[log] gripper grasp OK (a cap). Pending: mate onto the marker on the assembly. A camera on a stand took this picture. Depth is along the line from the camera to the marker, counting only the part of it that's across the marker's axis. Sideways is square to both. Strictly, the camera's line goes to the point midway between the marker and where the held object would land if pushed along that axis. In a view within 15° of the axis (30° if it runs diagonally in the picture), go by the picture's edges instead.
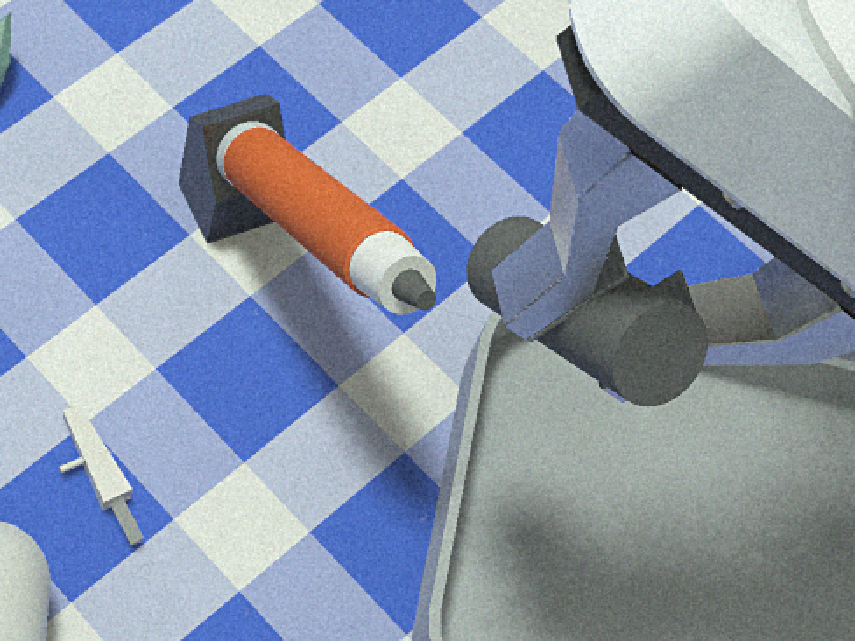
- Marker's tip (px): [426, 300]
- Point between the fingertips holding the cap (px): [557, 336]
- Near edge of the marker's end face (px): [419, 295]
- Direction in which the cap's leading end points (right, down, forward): [-0.31, -0.31, 0.90]
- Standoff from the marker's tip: 9.8 mm
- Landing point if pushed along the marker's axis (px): [484, 244]
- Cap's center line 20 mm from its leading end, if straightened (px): [562, 301]
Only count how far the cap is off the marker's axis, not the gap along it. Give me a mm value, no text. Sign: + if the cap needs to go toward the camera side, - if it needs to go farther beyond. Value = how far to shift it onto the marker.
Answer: 2.5
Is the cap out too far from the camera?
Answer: Yes
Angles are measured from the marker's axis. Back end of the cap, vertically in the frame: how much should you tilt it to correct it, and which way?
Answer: 3°, down
